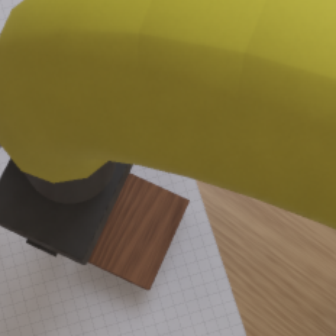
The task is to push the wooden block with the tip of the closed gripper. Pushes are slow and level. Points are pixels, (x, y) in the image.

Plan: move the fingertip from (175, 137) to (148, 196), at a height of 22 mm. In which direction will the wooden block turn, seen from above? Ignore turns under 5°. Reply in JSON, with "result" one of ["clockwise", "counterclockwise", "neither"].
{"result": "neither"}
